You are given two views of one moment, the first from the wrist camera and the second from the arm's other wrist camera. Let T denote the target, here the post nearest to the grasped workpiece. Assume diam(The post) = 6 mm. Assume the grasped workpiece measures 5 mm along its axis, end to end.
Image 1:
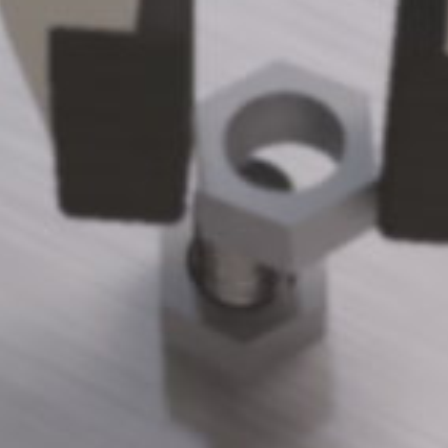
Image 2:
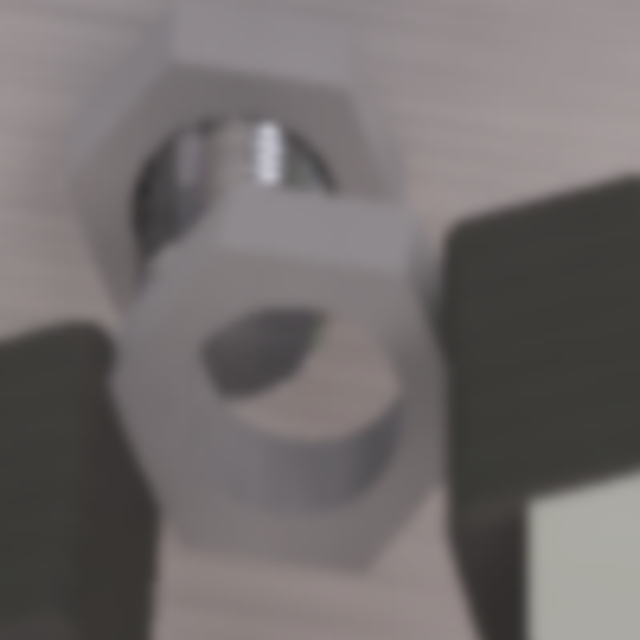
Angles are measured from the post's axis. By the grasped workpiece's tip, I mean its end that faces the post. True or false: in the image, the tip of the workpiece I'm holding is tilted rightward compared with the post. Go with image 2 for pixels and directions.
True

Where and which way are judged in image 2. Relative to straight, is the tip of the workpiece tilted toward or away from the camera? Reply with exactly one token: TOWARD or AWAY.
AWAY

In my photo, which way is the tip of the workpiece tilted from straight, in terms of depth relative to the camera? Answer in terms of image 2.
Away from the camera

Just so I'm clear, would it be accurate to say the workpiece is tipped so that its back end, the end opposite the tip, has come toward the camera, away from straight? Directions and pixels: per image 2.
Yes

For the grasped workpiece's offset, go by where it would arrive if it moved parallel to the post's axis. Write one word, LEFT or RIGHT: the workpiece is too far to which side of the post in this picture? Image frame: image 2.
RIGHT
